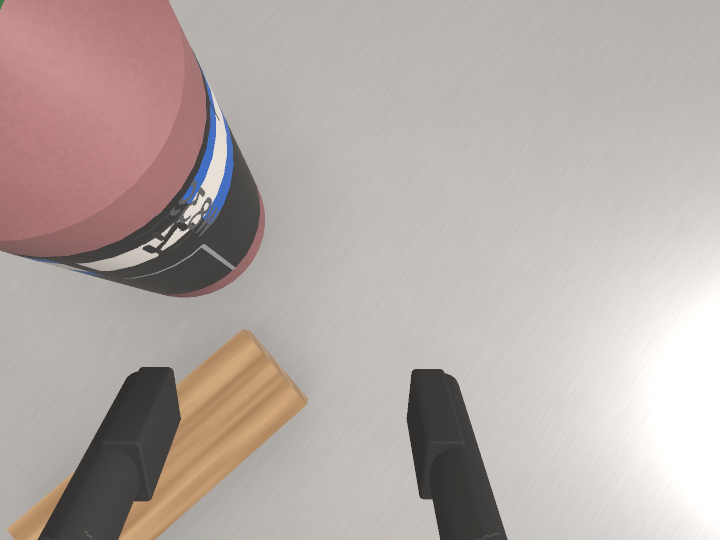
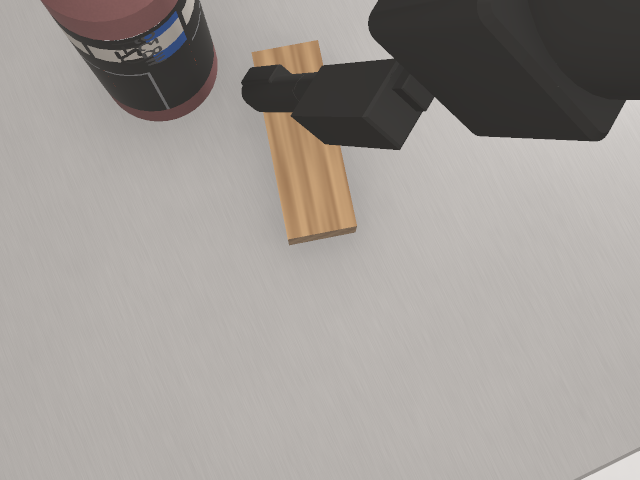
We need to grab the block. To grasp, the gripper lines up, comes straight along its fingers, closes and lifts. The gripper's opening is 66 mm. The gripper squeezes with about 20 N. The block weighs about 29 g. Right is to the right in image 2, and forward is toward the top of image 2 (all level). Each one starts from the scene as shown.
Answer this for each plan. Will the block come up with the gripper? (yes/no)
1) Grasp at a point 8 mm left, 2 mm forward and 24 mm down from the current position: no
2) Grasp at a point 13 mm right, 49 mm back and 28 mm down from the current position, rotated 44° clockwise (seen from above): yes
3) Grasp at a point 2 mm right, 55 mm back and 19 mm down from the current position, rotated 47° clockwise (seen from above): yes
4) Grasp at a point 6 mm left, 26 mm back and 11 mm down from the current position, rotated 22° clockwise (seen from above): no
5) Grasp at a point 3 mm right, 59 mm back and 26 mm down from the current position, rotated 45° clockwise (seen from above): yes
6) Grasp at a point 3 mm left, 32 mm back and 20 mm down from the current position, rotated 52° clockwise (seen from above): yes
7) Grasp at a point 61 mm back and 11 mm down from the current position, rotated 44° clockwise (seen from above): no
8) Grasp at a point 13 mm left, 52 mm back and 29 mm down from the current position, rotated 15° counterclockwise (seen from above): no
